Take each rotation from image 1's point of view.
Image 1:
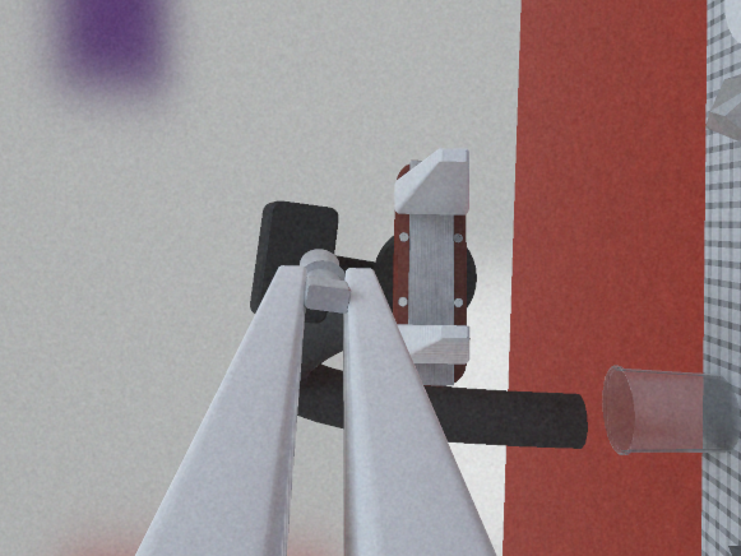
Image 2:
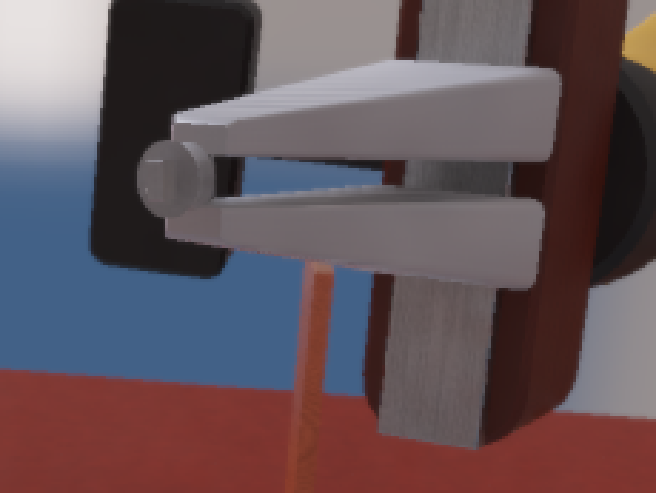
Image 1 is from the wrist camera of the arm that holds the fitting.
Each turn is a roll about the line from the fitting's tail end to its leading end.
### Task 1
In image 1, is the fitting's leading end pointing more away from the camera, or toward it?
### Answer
Away
